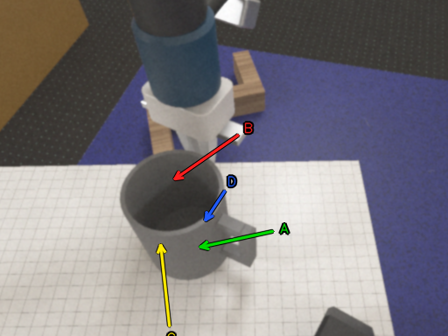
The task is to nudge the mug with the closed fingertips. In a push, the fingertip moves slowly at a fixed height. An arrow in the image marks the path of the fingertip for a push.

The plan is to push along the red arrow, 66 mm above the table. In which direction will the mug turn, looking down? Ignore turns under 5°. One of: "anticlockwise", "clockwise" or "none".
anticlockwise

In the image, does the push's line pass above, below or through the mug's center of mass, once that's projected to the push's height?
Above it

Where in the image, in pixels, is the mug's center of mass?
[189, 224]

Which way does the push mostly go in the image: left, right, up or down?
left

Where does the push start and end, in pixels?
From [237, 135] to [174, 178]
